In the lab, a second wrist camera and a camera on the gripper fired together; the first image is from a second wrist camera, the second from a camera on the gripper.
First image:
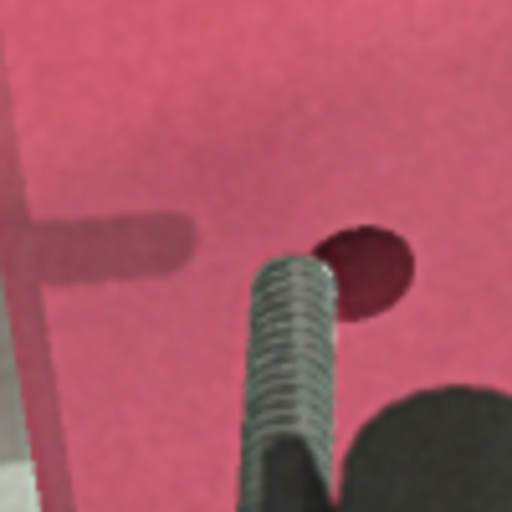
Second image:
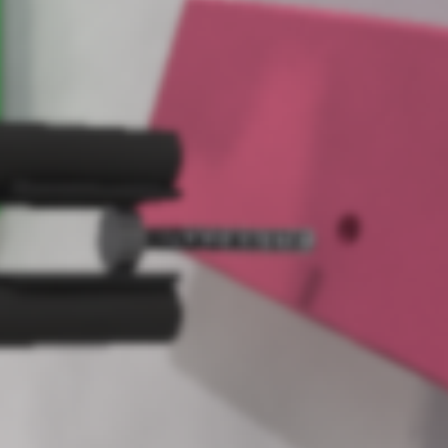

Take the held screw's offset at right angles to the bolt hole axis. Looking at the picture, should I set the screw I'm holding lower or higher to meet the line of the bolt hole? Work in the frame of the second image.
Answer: higher
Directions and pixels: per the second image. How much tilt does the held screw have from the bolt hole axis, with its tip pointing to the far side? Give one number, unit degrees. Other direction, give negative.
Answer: -8
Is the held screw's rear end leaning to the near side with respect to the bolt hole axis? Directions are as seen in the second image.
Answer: no
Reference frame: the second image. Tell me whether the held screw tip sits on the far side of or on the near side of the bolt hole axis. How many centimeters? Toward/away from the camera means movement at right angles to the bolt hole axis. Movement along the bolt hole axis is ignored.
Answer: far side, 0.3 cm
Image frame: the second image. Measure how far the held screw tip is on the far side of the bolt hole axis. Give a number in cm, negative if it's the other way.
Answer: 0.3
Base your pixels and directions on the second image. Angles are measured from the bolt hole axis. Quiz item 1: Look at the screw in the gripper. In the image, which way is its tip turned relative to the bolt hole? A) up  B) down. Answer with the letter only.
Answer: A
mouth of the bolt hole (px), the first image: (357, 274)
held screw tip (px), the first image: (293, 287)
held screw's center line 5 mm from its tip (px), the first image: (289, 377)
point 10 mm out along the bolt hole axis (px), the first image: (416, 475)
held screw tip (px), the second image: (310, 241)
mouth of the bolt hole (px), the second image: (348, 229)
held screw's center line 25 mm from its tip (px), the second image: (114, 238)
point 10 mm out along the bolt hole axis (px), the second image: (285, 214)
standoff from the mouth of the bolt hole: 0.3 cm
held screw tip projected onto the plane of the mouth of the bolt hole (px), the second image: (328, 245)
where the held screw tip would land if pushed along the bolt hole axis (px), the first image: (278, 230)
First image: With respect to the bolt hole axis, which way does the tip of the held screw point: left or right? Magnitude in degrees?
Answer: right, 10 degrees
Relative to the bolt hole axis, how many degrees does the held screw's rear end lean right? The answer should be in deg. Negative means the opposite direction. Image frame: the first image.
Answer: -10
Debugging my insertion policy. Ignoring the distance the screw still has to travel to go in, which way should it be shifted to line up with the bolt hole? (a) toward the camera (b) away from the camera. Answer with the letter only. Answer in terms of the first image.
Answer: b
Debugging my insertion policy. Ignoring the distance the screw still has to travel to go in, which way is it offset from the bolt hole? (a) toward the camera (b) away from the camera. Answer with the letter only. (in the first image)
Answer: a
